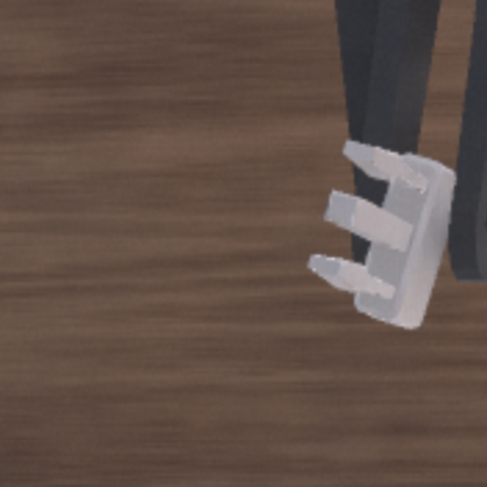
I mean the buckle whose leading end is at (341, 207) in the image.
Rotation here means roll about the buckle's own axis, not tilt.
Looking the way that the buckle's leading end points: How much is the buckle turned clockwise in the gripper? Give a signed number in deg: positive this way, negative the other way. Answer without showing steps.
-15

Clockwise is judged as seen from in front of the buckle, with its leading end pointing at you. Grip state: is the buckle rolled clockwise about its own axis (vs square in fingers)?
yes

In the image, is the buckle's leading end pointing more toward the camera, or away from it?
toward
